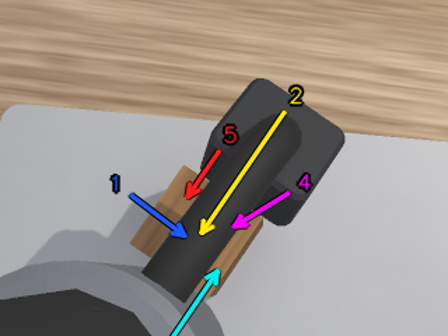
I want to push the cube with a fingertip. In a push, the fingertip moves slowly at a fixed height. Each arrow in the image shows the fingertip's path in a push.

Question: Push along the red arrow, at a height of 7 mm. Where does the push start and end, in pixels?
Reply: From (219, 151) to (188, 196)

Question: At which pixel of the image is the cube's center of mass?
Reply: (200, 233)

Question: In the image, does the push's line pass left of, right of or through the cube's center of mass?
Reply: Left of it

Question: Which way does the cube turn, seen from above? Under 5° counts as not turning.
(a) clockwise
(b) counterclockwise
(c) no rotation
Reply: b
